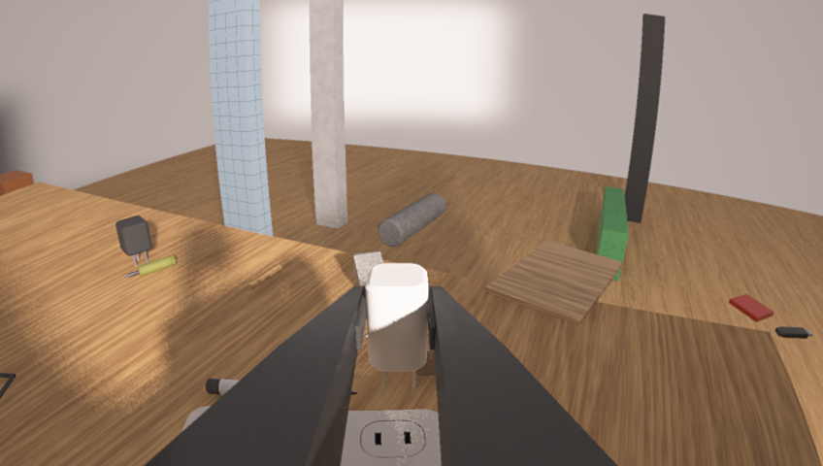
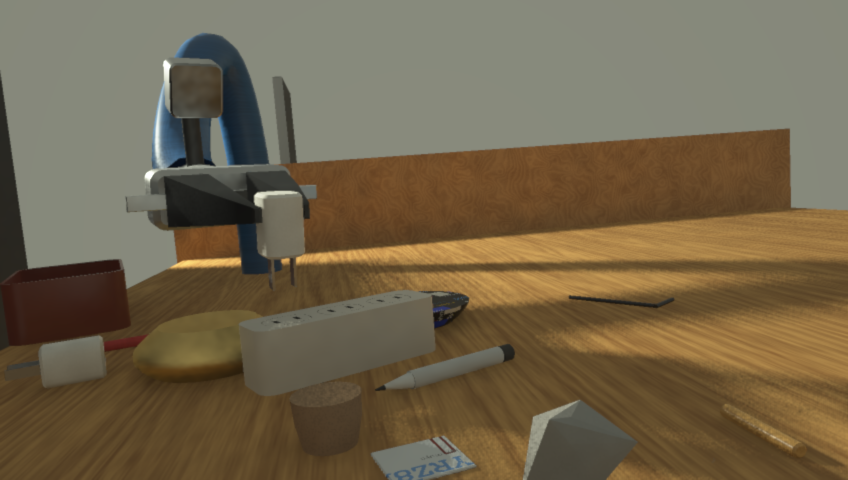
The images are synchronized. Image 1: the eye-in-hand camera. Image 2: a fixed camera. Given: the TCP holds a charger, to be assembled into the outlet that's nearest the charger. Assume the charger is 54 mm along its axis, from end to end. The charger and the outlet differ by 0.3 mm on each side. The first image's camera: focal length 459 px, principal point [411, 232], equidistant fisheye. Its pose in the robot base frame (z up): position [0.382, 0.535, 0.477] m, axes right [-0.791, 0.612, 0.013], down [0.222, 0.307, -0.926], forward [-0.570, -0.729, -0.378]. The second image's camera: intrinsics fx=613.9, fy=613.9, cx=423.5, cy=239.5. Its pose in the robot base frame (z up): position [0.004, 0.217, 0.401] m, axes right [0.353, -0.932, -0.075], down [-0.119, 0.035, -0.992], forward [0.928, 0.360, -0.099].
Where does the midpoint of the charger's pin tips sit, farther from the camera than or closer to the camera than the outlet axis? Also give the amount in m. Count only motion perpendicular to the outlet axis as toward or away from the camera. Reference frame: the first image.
0.0075 m farther
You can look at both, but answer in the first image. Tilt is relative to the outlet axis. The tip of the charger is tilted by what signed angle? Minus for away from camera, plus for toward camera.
+5.1°
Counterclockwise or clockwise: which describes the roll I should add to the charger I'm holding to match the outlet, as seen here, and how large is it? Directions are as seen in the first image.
Counterclockwise, 3.9°.
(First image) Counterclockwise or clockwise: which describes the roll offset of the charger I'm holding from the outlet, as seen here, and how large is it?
Clockwise, 3.9°.
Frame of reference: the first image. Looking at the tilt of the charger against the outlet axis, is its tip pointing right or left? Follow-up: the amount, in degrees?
0.6 degrees right
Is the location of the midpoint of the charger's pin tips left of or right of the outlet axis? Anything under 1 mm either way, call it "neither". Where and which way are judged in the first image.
Right
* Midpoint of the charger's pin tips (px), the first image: [398, 392]
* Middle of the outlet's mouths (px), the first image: [392, 438]
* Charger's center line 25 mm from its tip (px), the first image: [397, 342]
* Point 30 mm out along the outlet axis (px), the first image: [392, 387]
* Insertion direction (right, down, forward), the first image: [-0.01, 0.93, 0.38]
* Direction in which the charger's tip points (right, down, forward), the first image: [0.00, 0.96, 0.29]
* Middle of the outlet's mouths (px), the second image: [286, 320]
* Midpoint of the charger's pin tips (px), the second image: [283, 287]
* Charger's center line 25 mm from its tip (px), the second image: [280, 244]
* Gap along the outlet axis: 0.0204 m
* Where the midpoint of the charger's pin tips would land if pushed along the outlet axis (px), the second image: [286, 322]
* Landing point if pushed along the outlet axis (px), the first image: [398, 426]
